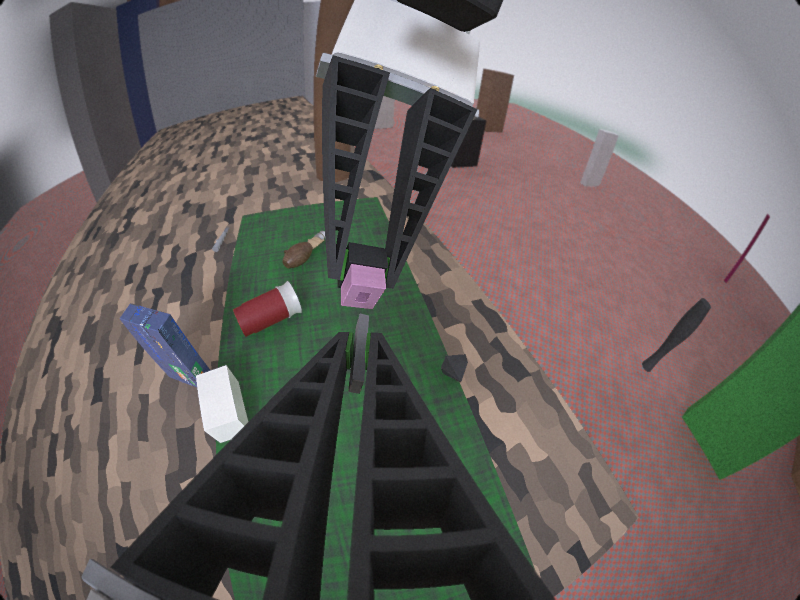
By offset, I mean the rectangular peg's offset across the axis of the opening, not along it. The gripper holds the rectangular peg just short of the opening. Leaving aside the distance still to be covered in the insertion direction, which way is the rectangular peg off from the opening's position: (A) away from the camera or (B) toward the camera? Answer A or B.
A

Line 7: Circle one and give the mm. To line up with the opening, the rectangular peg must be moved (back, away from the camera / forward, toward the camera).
Forward, toward the camera, 1.9 mm

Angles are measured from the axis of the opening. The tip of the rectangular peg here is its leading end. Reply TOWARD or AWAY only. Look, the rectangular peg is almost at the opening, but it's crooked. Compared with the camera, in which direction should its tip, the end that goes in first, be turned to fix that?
TOWARD

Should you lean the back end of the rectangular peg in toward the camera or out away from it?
away

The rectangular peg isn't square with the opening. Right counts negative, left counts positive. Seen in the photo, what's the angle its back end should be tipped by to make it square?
-6°
